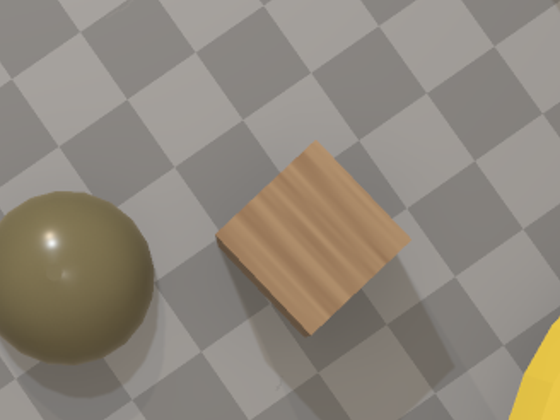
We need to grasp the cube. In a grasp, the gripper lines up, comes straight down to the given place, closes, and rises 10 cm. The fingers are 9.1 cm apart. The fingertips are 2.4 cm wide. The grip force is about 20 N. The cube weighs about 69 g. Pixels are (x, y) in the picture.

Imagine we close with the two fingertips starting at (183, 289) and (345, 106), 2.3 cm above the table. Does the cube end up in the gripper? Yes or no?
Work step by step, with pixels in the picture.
Way in: clear.
The fingers overlap it by 2.6 cm from their tips.
Width at the pads: 4.9 cm
Once gripped, the pads press on it head-on.
Weight: about 69 g
Center of mass: (309, 243), 2.1 cm horizontally from the middle of where it's gripped
The pads can hold that.
Answer: Yes
